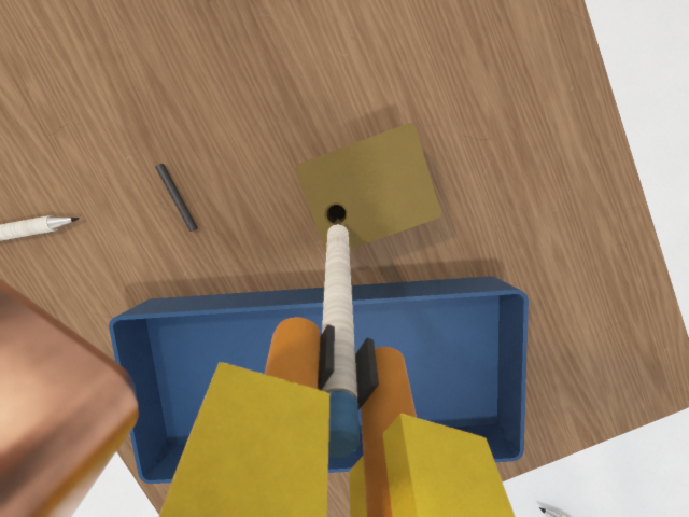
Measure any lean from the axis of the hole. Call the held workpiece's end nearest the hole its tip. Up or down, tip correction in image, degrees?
Down 21°

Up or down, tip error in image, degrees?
Up 21°

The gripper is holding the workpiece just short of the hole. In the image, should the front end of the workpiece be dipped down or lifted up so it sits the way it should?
down

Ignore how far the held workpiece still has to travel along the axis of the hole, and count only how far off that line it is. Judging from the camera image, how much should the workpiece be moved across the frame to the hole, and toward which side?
0.9 mm toward the left

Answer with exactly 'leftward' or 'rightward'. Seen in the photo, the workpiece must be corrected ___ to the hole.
leftward

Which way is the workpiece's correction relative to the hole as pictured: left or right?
Left

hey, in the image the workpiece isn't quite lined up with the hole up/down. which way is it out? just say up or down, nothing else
down

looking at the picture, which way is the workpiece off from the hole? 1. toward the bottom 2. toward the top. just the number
1
